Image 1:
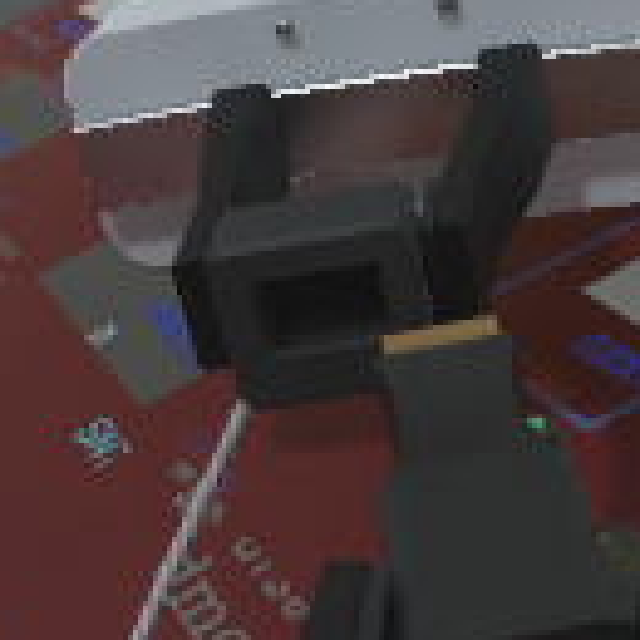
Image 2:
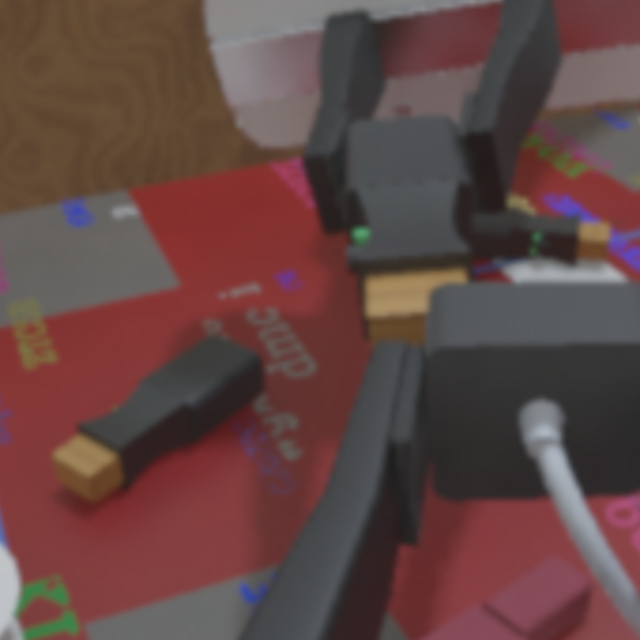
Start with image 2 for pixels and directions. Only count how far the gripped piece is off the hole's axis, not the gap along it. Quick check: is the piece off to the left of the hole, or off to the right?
It's off to the left.
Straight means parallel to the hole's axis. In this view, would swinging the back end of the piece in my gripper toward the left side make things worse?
Yes
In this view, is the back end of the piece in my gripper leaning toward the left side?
Yes
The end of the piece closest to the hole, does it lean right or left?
It leans right.
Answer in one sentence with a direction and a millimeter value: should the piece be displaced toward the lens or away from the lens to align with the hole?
It should be displaced 4.6 mm toward the lens.
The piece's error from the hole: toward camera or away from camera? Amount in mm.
Away from camera, 4.6 mm.
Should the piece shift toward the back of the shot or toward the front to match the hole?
Toward the front
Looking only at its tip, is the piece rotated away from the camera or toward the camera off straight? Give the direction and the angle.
Toward the camera, 2°
